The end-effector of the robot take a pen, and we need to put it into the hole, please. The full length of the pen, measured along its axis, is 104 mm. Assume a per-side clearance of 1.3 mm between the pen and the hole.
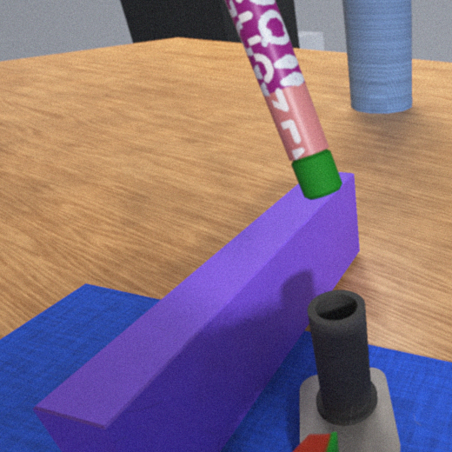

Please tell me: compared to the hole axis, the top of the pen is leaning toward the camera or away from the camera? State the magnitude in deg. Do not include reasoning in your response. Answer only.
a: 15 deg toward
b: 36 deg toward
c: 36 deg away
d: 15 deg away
d
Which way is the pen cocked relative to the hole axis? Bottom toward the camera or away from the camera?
toward
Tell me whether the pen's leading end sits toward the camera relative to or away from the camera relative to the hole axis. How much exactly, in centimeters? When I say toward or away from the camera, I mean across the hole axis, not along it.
0.39 cm toward
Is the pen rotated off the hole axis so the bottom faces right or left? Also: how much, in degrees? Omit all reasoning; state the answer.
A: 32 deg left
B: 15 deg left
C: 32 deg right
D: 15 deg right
D
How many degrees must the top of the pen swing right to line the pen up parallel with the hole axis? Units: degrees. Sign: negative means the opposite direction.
+15
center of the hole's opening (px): [336, 306]
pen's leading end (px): [324, 193]
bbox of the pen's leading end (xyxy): [309, 187, 340, 199]
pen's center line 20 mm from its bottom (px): [294, 114]
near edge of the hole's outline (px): [338, 320]
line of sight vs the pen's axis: 81 deg
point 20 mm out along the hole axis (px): [330, 251]
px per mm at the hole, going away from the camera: 2.0
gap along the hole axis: 3.94 cm
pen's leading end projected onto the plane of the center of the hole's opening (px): [338, 314]
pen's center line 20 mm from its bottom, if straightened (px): [315, 113]
